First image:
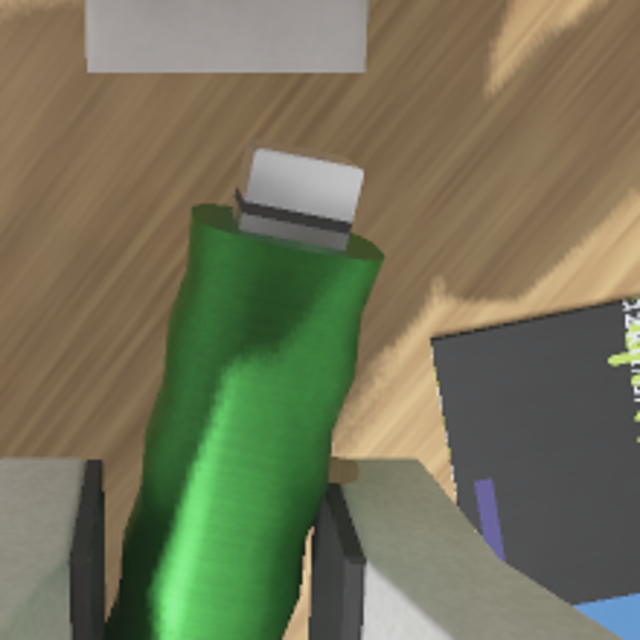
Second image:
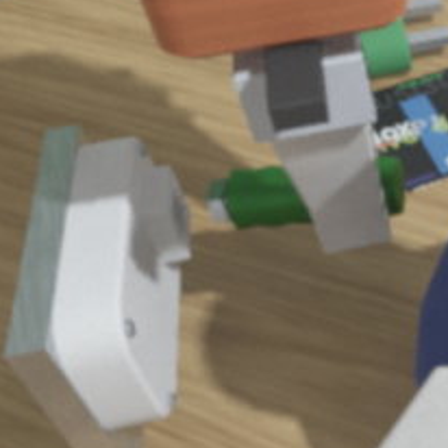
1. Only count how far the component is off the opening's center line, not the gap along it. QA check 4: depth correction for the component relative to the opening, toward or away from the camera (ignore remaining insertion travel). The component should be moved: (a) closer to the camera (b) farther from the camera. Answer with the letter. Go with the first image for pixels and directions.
a

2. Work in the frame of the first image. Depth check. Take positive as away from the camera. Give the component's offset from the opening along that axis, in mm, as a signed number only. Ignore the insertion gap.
+5.2

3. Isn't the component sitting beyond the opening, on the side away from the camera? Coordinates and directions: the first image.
Yes

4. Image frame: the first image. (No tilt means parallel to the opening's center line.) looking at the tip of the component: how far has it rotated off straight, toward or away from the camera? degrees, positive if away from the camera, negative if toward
+3°

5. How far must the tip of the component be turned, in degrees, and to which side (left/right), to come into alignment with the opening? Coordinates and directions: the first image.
11 degrees, left

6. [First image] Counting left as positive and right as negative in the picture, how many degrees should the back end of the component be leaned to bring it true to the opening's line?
-11°

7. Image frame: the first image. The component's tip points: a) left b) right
b

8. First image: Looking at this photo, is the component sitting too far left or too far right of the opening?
It's sitting too far right.
